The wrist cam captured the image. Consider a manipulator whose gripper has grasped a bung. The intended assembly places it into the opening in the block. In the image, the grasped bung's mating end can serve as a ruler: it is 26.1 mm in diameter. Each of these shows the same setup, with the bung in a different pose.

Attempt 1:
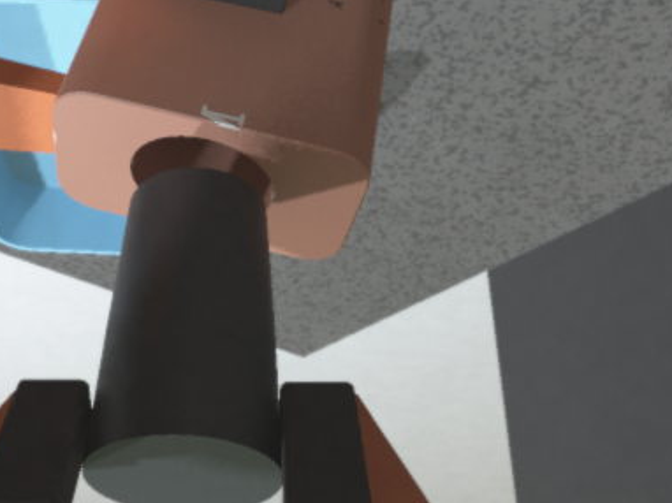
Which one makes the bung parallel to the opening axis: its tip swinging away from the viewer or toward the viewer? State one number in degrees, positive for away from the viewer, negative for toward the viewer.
-7
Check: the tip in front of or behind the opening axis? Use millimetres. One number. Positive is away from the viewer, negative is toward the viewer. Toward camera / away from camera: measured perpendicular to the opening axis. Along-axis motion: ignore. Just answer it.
-1.8
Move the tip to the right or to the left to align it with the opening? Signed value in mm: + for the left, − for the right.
0.8
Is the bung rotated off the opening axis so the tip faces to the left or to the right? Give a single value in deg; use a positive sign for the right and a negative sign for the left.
-9
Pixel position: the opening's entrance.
[201, 182]

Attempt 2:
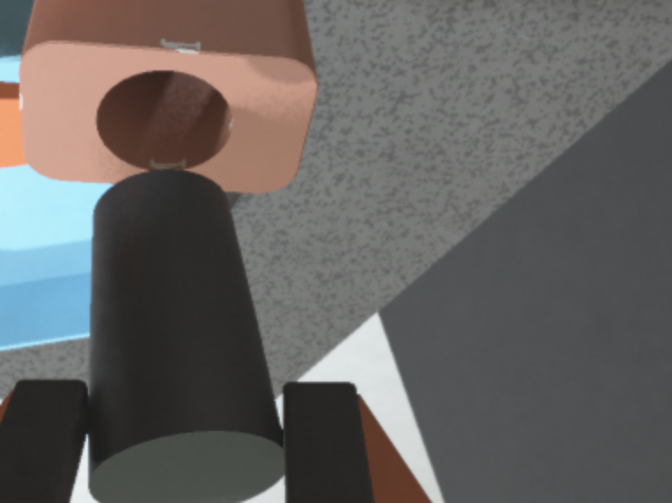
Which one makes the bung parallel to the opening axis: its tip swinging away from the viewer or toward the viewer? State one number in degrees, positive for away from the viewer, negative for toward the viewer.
3
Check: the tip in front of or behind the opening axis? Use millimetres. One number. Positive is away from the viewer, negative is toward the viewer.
0.0
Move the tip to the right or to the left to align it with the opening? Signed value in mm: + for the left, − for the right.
0.0
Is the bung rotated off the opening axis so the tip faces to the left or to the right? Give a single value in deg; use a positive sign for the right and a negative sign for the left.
-6
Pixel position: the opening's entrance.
[164, 123]

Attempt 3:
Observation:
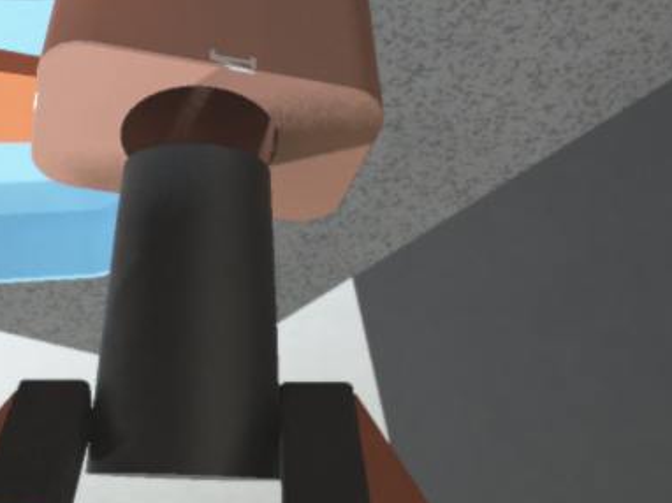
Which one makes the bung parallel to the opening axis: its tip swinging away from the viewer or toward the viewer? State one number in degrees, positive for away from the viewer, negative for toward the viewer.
18
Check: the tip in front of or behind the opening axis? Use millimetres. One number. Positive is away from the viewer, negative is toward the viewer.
0.0
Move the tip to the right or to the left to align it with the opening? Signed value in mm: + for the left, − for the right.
-0.1
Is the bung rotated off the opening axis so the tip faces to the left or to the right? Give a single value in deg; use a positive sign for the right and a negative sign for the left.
-1
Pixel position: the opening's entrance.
[199, 141]

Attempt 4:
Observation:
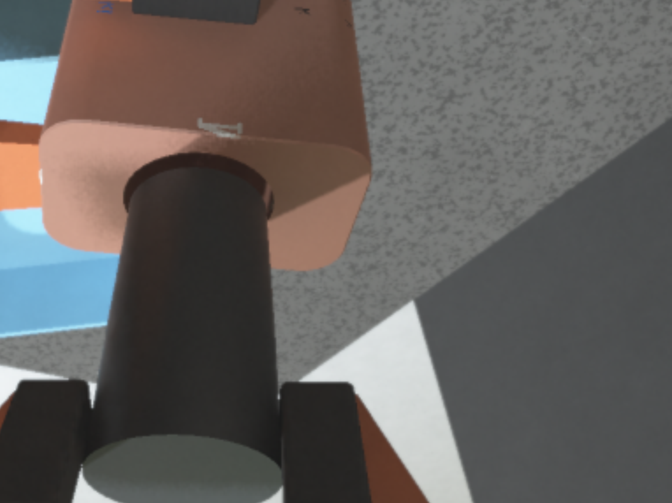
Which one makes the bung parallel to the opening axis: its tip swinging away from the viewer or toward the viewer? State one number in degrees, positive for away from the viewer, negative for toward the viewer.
0
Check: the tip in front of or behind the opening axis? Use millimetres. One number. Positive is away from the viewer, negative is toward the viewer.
0.0
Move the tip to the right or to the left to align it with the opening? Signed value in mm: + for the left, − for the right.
0.0
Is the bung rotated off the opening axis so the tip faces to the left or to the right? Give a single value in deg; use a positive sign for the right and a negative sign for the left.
0
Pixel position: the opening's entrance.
[198, 202]
